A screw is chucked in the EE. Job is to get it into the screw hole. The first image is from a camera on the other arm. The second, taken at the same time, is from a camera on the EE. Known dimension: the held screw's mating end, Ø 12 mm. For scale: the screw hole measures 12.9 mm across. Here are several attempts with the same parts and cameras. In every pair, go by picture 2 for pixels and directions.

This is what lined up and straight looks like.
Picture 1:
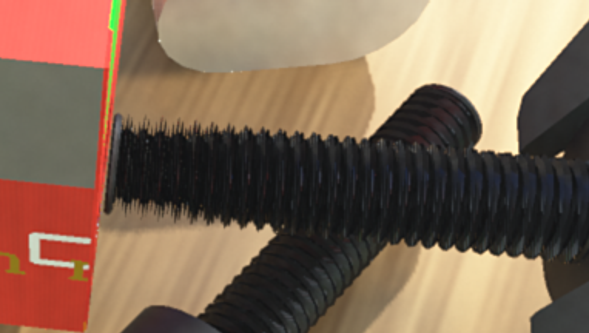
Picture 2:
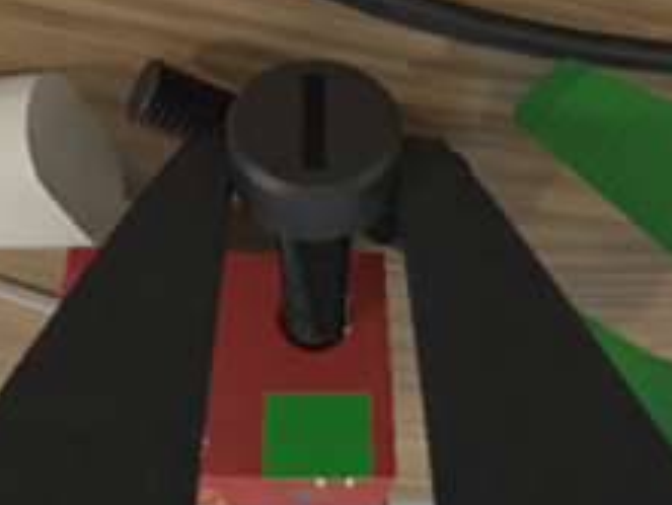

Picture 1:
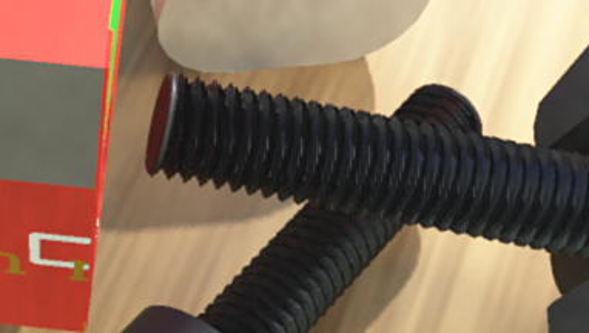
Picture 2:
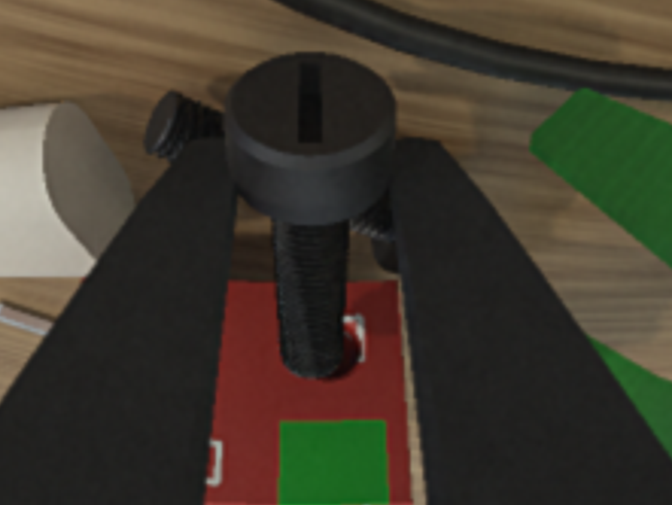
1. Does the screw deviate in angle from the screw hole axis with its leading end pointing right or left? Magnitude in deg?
0°

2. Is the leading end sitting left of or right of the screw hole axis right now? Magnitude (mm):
3 mm left

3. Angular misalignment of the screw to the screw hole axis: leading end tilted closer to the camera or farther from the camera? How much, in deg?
8° closer

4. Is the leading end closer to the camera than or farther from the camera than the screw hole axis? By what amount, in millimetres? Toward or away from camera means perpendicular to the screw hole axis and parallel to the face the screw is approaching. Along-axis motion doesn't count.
4 mm closer

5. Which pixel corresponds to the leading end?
(311, 353)

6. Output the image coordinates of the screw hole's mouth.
(329, 346)

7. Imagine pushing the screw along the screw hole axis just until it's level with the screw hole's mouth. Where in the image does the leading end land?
(311, 363)

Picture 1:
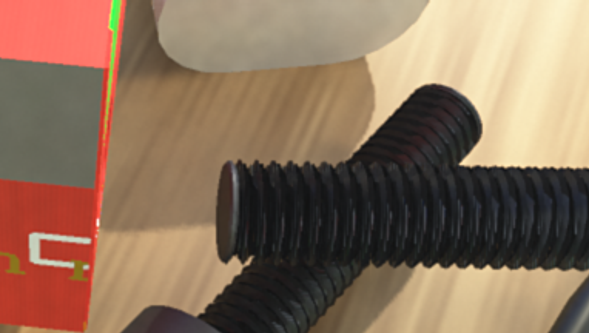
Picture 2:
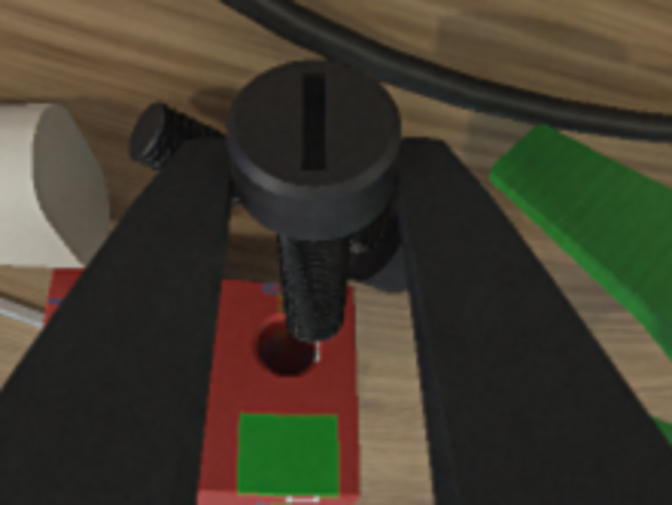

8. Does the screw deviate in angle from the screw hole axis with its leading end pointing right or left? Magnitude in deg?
5° right

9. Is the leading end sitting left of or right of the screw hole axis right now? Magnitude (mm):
4 mm right

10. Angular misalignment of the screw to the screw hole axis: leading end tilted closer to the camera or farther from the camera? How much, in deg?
1° farther

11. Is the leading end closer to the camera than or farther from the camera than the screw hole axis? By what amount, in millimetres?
2 mm farther

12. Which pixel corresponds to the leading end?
(314, 316)

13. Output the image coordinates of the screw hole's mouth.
(287, 344)

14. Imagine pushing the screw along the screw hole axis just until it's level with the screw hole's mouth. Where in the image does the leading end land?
(308, 341)

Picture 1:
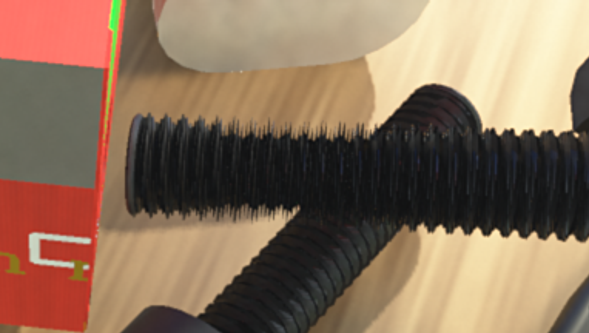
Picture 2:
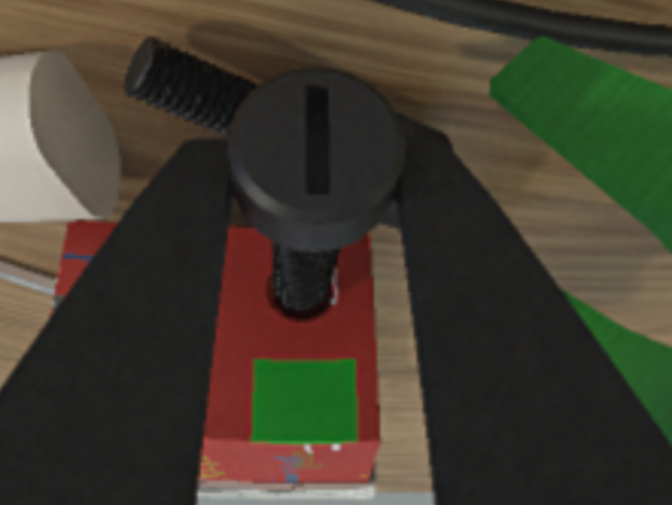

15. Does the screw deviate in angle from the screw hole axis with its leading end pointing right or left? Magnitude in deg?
2° left

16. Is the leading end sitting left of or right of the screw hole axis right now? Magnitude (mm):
0 mm

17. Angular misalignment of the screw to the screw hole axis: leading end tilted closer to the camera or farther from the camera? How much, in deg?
9° farther

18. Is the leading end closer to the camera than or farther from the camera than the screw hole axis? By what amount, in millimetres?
0 mm

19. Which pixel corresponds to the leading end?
(301, 282)

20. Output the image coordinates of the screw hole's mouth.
(303, 288)

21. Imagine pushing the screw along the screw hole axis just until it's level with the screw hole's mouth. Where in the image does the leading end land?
(302, 288)

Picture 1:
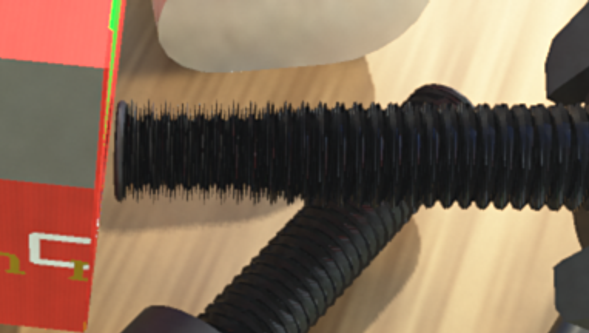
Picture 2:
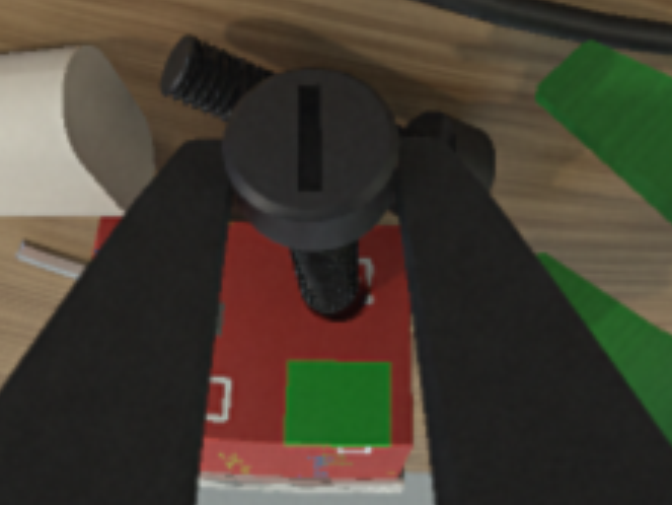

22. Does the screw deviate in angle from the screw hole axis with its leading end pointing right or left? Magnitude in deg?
2° right

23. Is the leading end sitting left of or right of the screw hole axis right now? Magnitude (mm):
2 mm left

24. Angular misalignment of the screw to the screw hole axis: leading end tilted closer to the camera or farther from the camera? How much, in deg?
6° farther

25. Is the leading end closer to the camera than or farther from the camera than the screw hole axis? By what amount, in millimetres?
0 mm

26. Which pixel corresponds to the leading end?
(329, 285)

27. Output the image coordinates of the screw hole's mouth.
(338, 288)

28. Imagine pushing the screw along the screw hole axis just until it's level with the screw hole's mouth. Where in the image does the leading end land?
(329, 288)

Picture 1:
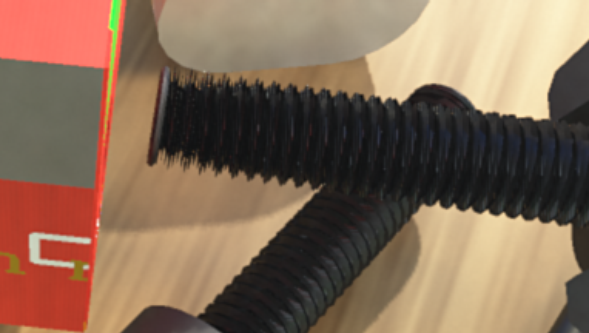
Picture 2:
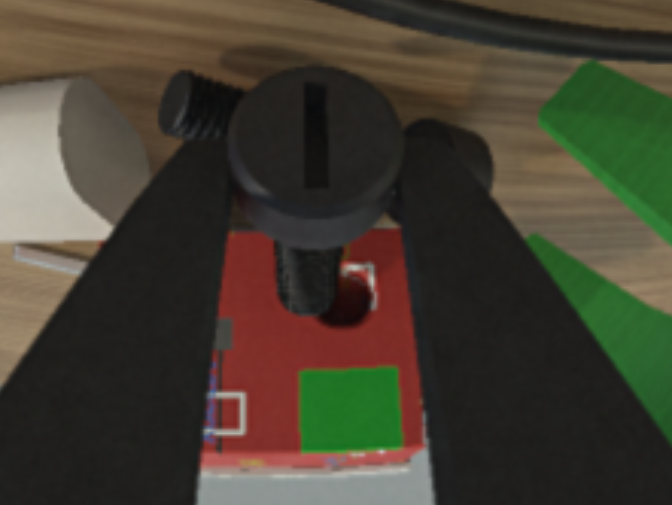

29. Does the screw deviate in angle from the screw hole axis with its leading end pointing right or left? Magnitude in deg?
2° left

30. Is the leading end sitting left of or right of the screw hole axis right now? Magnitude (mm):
7 mm left

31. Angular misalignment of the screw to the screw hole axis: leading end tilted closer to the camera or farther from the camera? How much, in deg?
1° closer

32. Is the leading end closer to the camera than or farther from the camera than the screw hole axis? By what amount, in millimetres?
1 mm closer

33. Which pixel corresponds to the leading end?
(306, 290)

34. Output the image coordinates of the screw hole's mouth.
(342, 295)

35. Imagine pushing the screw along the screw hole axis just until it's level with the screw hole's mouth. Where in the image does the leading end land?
(306, 297)
